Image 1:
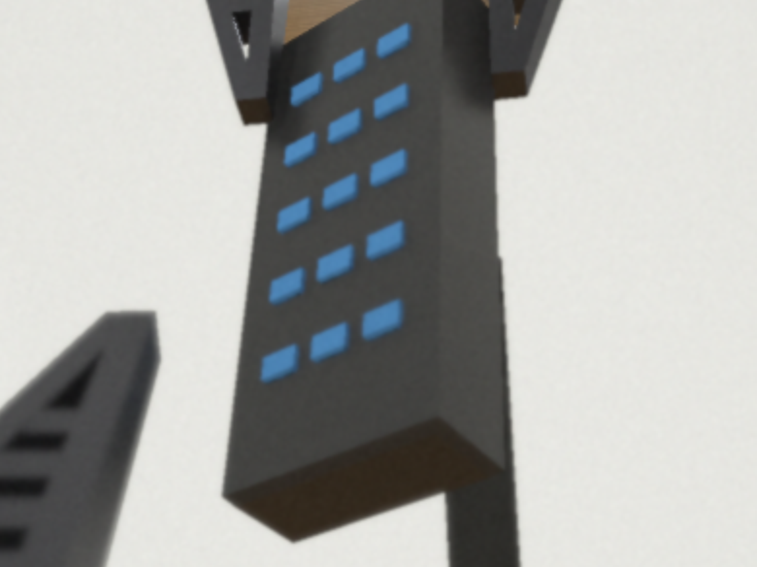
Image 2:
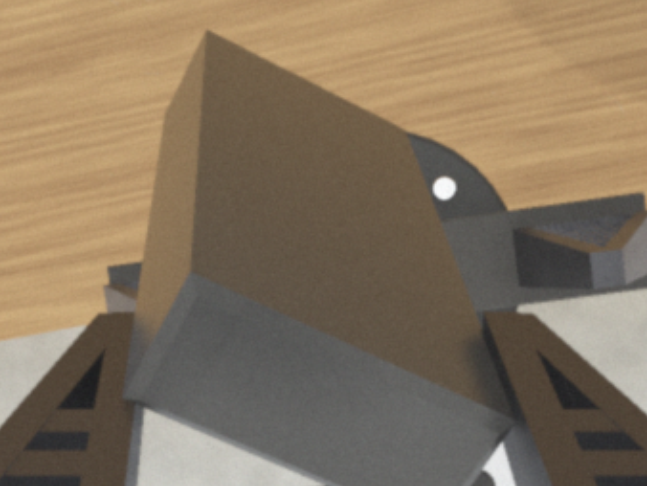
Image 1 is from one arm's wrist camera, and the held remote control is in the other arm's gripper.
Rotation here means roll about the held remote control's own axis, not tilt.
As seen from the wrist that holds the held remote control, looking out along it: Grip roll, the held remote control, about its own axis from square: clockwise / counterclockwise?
Clockwise
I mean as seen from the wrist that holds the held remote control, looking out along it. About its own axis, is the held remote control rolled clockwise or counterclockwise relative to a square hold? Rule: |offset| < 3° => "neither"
Clockwise
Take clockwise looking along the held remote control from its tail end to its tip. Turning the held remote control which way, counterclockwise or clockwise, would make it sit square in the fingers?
Counterclockwise
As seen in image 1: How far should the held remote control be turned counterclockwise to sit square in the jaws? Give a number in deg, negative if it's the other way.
-27
